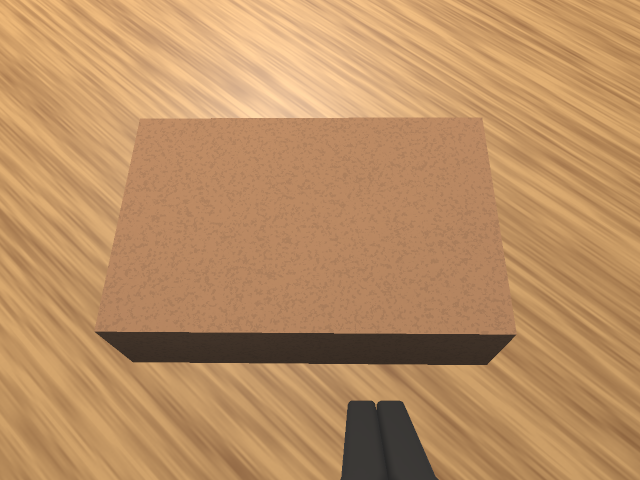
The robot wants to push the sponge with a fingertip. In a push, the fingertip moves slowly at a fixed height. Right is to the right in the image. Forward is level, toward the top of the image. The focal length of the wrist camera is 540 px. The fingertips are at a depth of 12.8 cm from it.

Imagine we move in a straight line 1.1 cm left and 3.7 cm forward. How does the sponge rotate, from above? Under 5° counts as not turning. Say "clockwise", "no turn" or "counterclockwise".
no turn

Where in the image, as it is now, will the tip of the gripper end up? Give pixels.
(329, 291)
